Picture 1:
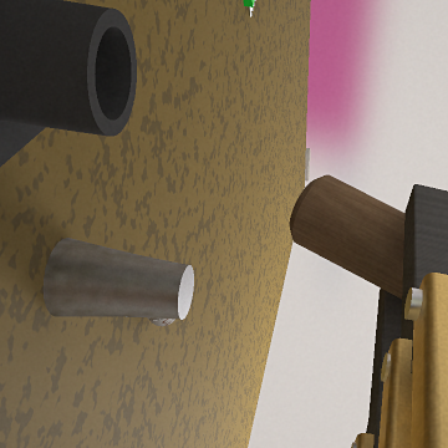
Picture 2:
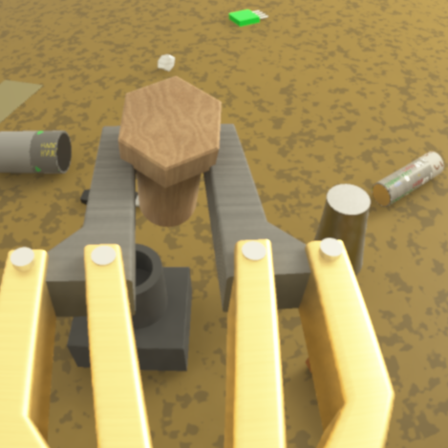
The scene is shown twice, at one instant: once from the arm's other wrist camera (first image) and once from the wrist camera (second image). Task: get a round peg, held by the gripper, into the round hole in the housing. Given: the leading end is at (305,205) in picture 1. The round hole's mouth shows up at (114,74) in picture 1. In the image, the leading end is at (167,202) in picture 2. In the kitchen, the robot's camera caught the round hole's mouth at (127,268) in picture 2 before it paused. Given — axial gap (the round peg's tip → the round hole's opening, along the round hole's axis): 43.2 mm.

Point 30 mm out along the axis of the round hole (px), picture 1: (256,96)
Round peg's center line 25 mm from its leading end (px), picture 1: (402,255)
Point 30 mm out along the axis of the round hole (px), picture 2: (114,213)
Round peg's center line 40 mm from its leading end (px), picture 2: (170,134)
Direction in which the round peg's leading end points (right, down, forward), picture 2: [-0.03, 0.38, 0.92]
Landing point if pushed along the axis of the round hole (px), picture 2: (179,288)
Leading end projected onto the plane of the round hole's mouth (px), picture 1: (109,178)

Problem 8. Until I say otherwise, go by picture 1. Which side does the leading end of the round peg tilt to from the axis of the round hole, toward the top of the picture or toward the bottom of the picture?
Up

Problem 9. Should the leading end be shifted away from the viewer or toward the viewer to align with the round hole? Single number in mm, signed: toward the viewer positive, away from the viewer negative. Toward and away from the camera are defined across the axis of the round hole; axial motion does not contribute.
1.0

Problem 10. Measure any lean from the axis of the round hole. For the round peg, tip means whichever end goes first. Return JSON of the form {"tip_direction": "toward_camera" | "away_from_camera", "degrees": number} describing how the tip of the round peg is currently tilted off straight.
{"tip_direction": "away_from_camera", "degrees": 17}

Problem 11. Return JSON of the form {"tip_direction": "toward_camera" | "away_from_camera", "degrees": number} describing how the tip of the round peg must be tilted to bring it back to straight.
{"tip_direction": "toward_camera", "degrees": 17}

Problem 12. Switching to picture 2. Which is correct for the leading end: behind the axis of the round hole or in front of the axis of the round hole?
In front

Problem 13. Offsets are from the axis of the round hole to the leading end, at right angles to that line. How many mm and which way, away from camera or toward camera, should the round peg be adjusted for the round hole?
13.9 mm away from the camera.
